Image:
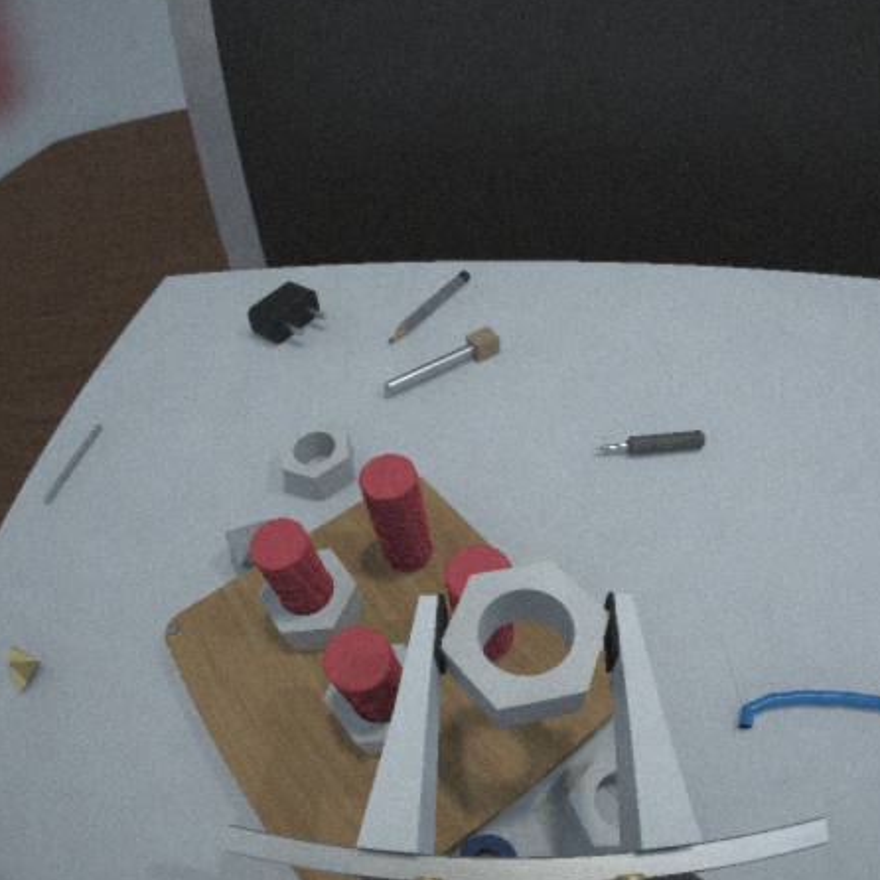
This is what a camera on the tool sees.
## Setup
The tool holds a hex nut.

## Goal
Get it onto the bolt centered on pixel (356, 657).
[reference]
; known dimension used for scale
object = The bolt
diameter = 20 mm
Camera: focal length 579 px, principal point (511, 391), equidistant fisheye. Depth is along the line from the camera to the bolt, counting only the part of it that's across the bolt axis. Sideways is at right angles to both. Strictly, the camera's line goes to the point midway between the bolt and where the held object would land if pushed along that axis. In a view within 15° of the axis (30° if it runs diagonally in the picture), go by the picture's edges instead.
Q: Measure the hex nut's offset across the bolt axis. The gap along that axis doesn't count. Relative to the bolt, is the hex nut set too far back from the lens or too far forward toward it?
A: Too far forward toward the lens, 19.0 mm.
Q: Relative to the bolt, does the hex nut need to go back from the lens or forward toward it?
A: Back from the lens, 19.0 mm.
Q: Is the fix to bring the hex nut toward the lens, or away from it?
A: Away from the lens, 19.0 mm.
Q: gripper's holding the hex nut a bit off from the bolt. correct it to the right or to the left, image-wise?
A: to the left
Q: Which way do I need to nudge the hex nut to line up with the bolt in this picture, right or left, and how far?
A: Left, 39.9 mm
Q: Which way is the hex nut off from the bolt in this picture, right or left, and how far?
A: Right, 39.9 mm
